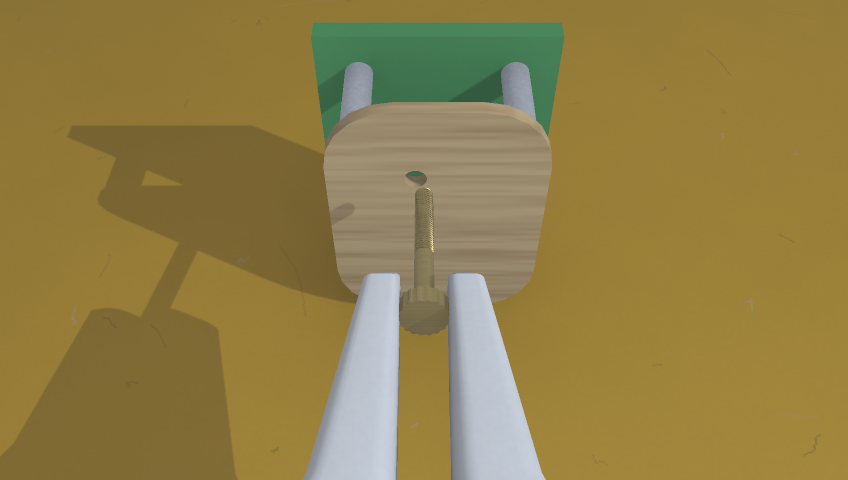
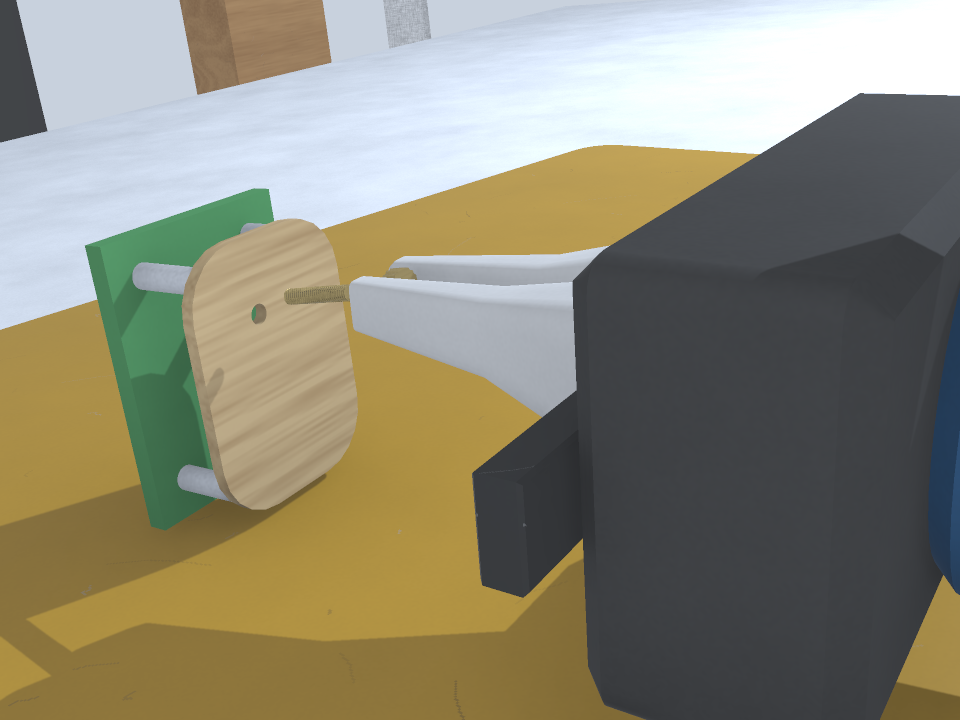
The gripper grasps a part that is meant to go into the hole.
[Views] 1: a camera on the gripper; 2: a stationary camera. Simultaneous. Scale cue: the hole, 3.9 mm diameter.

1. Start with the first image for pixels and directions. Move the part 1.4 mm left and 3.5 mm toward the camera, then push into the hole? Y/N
No. That move goes the wrong way. Tilt the part's tail end 8 degrees away from the camera, pivoting on its tip. Move the part 1.4 mm left and 3.5 mm away from the camera. Then push it straight in.
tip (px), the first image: (424, 193)
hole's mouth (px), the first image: (415, 179)
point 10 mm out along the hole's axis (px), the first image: (415, 222)
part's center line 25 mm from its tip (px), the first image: (424, 306)
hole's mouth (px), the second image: (259, 314)
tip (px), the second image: (289, 296)
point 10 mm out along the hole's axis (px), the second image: (299, 319)
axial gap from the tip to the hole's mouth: 6.9 mm
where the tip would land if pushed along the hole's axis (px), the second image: (261, 293)
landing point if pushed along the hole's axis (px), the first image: (424, 164)

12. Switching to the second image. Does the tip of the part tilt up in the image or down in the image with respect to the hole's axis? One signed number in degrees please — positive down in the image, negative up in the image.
7

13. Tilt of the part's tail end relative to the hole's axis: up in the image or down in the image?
up
